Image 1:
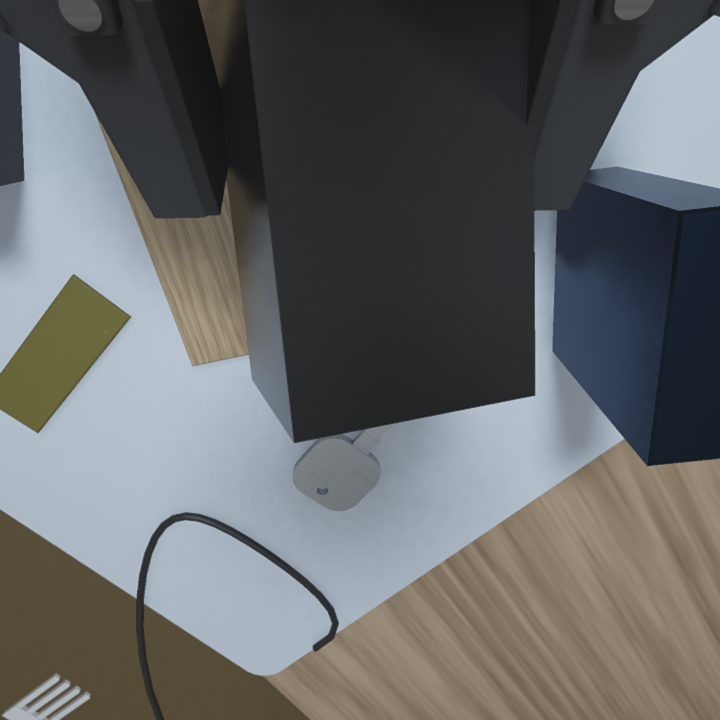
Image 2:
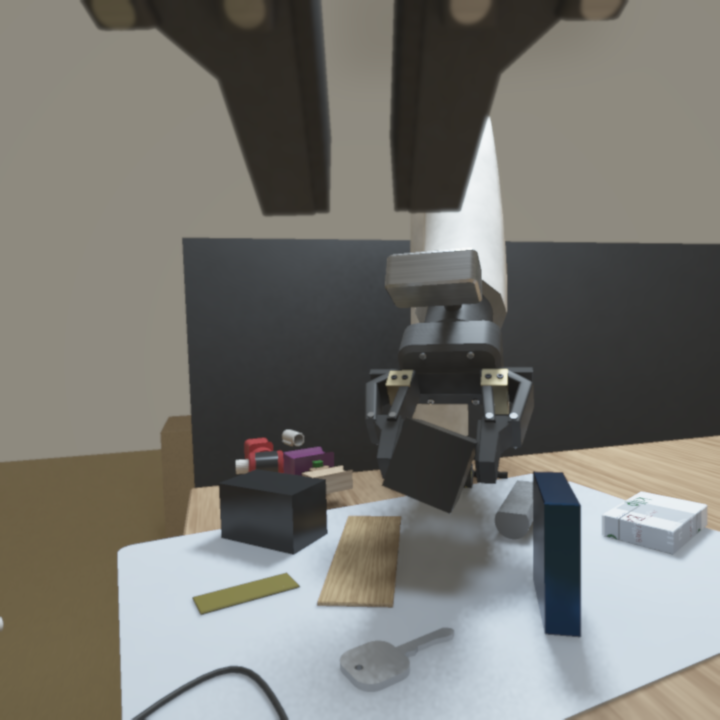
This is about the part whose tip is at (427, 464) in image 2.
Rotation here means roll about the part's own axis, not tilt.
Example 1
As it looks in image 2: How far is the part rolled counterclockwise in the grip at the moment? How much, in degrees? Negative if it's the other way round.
-19
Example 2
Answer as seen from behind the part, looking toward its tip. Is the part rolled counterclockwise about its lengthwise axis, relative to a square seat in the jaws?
yes
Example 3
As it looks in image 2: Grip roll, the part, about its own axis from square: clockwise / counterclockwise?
clockwise
